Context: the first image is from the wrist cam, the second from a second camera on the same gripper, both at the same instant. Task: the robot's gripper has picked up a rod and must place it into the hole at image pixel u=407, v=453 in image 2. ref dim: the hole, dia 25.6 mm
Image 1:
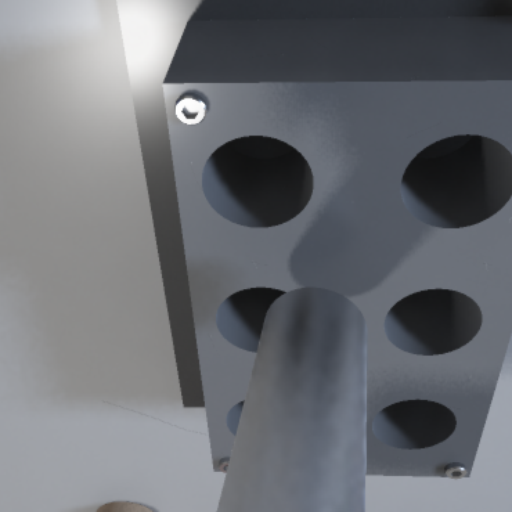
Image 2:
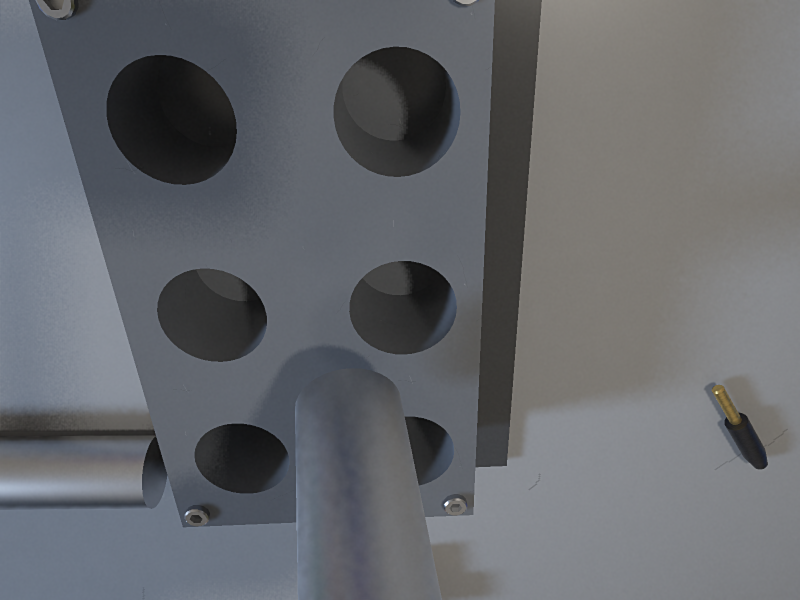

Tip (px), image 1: (315, 330)
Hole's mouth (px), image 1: (257, 184)
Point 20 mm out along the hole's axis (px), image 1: (252, 240)
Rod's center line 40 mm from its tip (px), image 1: (295, 478)
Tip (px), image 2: (348, 407)
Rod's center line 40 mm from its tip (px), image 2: (367, 577)
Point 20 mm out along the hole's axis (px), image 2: (410, 510)
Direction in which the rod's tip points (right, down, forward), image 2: [-0.15, -0.60, 0.78]
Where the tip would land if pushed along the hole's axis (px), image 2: (351, 365)
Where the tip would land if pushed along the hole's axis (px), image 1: (313, 280)
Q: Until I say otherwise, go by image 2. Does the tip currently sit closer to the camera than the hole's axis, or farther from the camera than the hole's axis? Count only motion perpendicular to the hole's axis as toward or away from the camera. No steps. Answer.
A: Closer
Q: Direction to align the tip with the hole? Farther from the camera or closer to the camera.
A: Farther
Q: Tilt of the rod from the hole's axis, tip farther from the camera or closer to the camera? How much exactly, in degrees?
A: Closer, 9 degrees
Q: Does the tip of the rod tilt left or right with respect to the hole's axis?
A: Left
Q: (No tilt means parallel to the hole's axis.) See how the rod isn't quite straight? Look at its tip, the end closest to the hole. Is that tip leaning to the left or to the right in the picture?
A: Left
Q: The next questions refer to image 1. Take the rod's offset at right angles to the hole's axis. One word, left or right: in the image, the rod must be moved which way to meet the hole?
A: left
